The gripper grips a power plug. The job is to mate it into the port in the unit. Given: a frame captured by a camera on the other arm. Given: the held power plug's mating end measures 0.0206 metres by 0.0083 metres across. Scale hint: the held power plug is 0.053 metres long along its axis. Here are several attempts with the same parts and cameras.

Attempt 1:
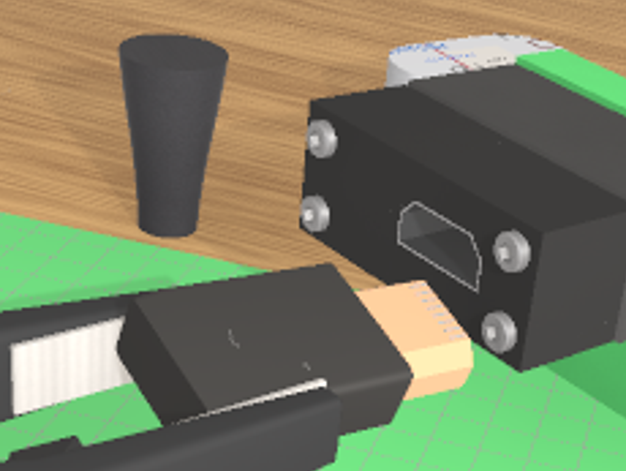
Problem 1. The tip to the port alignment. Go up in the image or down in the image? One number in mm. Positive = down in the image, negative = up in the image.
-14.0
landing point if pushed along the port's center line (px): x=477, y=315
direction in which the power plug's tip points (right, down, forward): [0.75, -0.19, 0.63]

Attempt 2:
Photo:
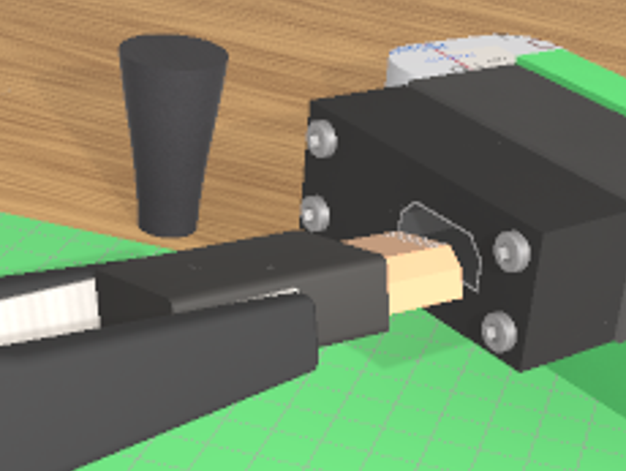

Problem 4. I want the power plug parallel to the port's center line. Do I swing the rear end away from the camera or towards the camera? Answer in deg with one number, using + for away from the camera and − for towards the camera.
-3

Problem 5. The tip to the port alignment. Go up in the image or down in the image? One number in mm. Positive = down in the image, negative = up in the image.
-2.7
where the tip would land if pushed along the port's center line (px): x=465, y=251
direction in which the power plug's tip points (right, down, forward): [0.78, -0.22, 0.58]

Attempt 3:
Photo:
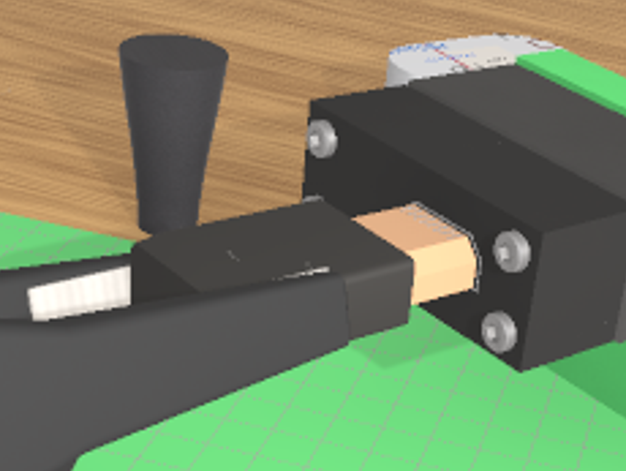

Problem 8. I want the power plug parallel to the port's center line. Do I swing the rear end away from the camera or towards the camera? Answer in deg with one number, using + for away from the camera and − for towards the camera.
0

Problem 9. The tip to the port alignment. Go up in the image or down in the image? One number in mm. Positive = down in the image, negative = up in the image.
0.1
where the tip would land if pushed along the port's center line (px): x=439, y=241
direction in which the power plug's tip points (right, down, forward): [0.74, -0.25, 0.62]

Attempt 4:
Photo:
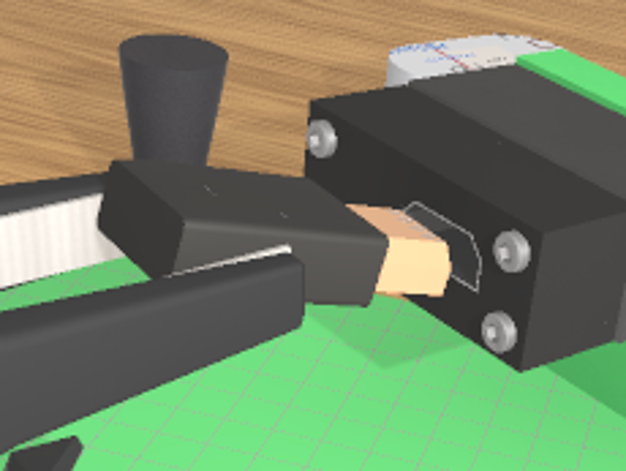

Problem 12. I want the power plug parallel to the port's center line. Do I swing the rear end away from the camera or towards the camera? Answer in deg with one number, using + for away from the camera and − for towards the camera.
2

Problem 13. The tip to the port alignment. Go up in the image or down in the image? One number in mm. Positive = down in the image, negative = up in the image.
-0.1
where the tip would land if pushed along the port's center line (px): x=439, y=242
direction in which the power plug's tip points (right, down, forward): [0.75, 0.00, 0.66]

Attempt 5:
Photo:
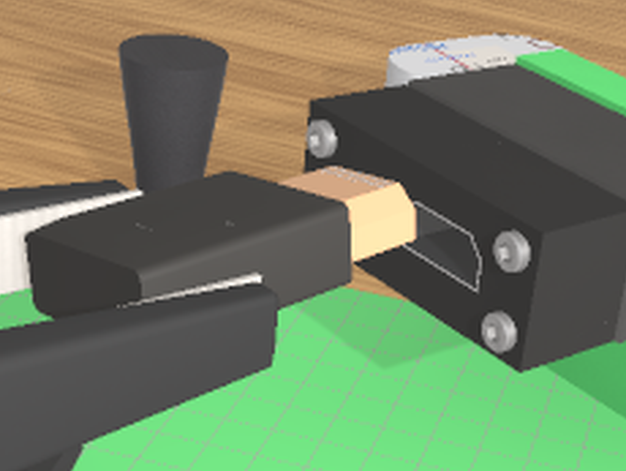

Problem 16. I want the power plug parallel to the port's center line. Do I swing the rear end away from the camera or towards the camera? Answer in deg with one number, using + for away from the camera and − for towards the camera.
6

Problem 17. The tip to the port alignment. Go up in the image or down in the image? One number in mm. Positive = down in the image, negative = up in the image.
9.4
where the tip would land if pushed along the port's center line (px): x=483, y=174
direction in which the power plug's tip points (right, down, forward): [0.65, -0.32, 0.69]

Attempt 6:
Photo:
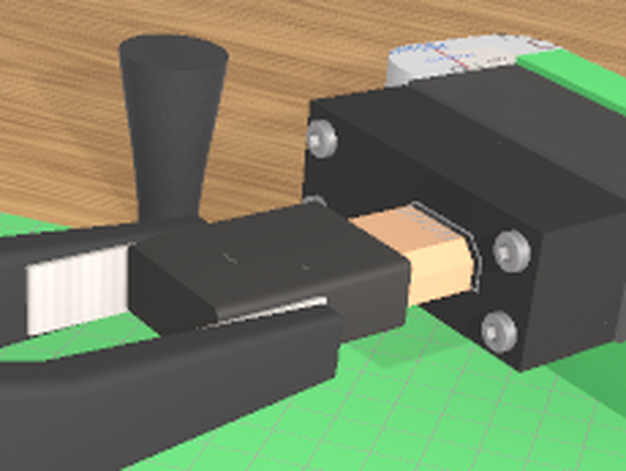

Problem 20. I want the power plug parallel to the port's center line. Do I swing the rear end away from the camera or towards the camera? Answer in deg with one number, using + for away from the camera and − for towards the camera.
0

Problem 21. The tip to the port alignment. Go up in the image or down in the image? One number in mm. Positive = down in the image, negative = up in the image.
0.0
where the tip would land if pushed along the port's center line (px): x=439, y=242
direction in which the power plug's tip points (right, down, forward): [0.74, -0.26, 0.63]

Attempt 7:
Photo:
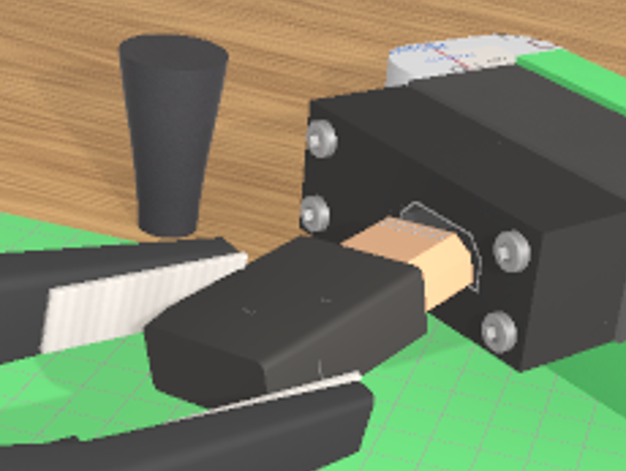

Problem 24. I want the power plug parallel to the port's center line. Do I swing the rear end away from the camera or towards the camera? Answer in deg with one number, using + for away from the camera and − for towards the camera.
7

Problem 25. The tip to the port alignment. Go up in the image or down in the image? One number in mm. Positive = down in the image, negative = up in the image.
-0.1
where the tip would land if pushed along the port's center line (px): x=439, y=242
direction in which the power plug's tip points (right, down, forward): [0.59, -0.44, 0.68]

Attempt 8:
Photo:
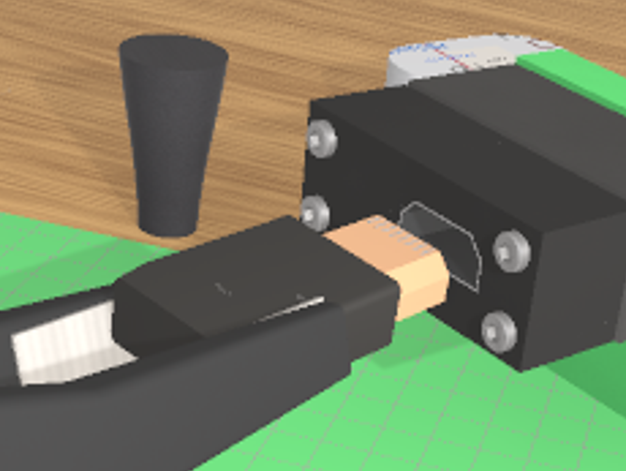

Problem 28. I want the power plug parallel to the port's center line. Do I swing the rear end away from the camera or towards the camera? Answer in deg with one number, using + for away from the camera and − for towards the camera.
7

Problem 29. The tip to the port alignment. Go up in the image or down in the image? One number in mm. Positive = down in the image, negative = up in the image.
-0.5
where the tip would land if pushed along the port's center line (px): x=431, y=246
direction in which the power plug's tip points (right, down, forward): [0.63, -0.33, 0.70]
